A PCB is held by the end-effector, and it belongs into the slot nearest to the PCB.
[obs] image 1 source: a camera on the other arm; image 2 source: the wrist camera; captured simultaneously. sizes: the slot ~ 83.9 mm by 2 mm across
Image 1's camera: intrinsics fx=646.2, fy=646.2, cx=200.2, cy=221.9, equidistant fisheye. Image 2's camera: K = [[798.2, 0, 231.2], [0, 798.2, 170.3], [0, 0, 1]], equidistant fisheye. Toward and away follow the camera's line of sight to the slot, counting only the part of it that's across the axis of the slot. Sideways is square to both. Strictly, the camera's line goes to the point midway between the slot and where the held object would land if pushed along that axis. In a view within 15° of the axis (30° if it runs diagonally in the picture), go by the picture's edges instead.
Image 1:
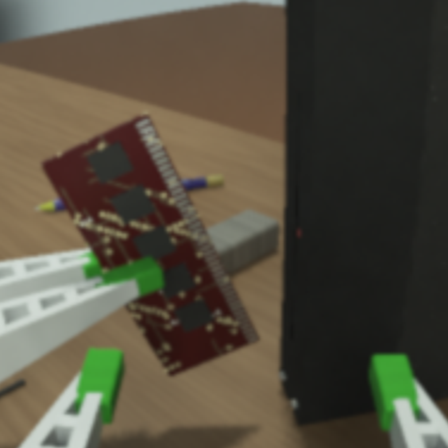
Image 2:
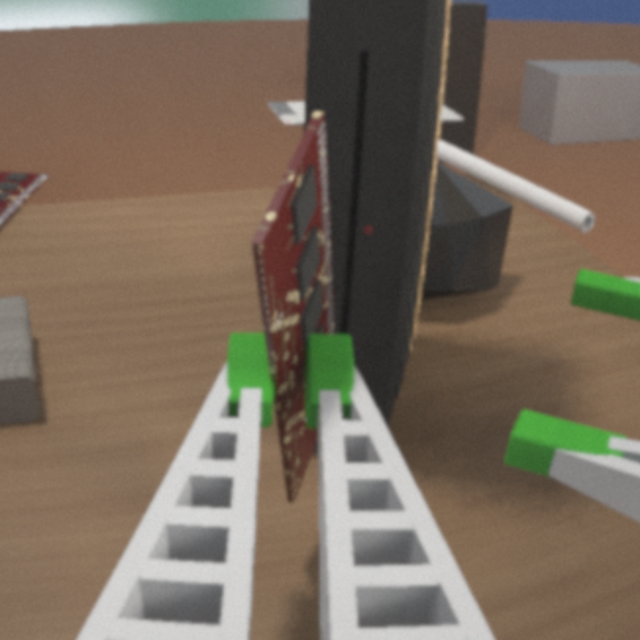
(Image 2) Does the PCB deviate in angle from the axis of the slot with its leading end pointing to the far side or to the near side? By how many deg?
near side, 21 deg
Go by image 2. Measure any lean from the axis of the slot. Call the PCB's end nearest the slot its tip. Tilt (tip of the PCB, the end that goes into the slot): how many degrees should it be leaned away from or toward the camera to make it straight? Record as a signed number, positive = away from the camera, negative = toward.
21°
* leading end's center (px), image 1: (209, 237)
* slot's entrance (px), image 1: (295, 227)
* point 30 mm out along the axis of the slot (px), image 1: (196, 238)
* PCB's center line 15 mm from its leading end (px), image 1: (162, 257)
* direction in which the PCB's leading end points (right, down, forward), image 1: [0.91, -0.40, -0.09]
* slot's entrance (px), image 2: (352, 227)
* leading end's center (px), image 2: (328, 275)
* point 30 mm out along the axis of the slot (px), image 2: (324, 284)
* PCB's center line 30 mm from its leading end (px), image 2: (281, 392)
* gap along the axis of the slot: 26 mm
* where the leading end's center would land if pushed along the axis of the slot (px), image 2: (352, 227)
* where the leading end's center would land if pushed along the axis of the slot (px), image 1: (295, 227)
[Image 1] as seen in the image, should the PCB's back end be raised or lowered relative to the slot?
it should be raised.
